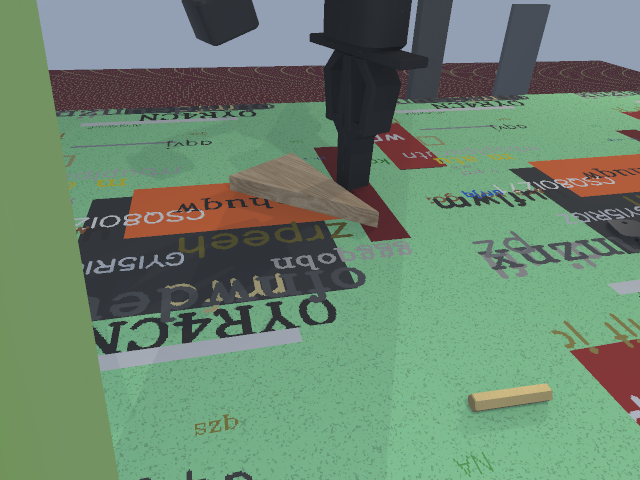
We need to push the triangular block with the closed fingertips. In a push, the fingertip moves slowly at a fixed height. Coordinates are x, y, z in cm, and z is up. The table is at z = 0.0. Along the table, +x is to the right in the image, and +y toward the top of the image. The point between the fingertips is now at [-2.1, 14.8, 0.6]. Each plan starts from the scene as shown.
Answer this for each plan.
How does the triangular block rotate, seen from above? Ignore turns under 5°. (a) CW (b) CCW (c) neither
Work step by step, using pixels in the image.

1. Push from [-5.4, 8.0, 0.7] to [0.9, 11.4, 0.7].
Center of mass: [296, 184]
Path: [309, 224] to [396, 204]
Looking along the push, its line passes 6.1 cm right of the center of mass.
Pushing on the right turns it counterclockwise.
Answer: b

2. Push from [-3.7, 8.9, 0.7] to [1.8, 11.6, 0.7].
Center of mass: [296, 184]
Path: [334, 218] to [408, 202]
Looking along the push, its line passes 6.1 cm right of the center of mass.
Pushing on the right turns it counterclockwise.
Answer: b

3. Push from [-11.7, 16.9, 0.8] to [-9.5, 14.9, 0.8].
Center of mass: [296, 184]
Path: [235, 167] to [259, 178]
Looking along the push, its line passes 1.5 cm right of the center of mass.
Pushing on the right turns it counterclockwise.
Answer: b
